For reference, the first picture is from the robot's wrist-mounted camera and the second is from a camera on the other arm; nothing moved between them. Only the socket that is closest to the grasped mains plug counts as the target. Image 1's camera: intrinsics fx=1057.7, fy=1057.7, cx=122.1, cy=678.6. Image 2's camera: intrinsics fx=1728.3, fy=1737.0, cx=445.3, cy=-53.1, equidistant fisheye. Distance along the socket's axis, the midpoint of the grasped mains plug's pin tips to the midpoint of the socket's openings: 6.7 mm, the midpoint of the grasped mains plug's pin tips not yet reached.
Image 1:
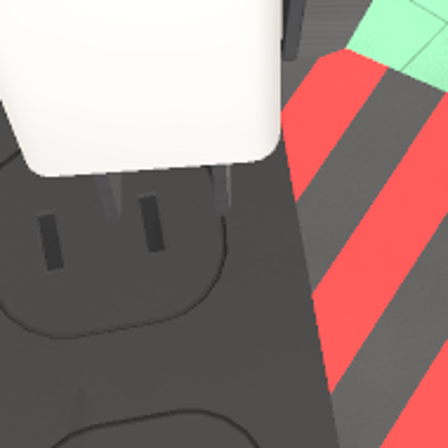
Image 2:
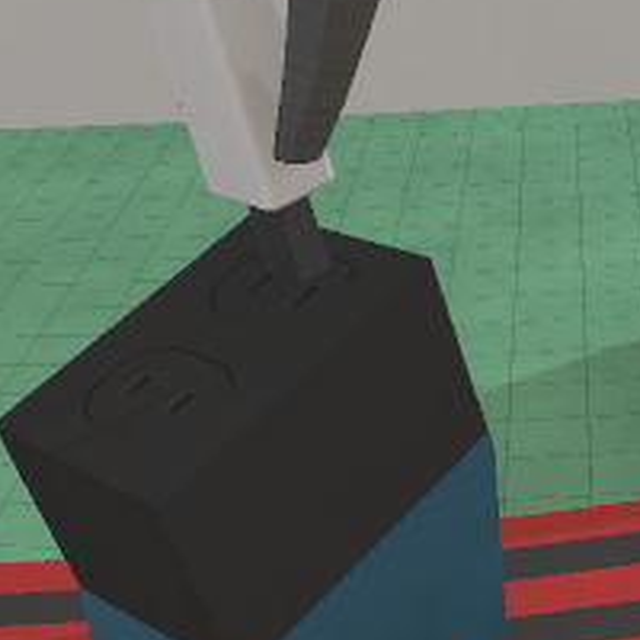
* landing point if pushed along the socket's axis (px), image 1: (166, 219)
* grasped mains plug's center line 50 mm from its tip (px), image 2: (221, 30)
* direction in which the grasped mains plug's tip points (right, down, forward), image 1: [0.14, 0.09, 0.99]
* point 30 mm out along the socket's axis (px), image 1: (95, 100)
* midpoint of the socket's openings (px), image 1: (101, 232)
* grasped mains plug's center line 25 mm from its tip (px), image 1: (142, 49)
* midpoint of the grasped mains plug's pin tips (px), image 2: (300, 268)
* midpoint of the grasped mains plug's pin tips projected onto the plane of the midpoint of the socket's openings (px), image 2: (310, 295)
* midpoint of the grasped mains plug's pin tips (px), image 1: (168, 194)
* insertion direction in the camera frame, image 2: [0.26, 0.88, 0.40]
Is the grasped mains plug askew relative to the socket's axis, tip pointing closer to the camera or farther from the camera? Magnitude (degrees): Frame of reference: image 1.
closer, 6 degrees
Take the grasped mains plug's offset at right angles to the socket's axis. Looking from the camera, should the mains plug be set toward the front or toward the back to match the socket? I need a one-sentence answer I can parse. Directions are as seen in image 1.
It should be set toward the front.
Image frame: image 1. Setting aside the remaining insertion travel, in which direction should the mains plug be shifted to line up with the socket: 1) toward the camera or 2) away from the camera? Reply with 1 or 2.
1
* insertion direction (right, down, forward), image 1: [0.00, -0.01, 1.00]
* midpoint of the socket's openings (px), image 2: (281, 287)
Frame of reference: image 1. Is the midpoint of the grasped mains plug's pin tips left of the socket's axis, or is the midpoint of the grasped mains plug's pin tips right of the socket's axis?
right
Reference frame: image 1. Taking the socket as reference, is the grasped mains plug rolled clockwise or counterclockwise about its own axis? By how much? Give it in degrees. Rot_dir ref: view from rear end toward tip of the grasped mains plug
clockwise, 10 degrees
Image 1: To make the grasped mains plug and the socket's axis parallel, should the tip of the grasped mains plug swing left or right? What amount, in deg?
left, 8 degrees
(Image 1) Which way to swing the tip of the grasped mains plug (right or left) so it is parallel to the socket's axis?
left
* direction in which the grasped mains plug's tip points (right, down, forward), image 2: [0.27, 0.93, 0.23]
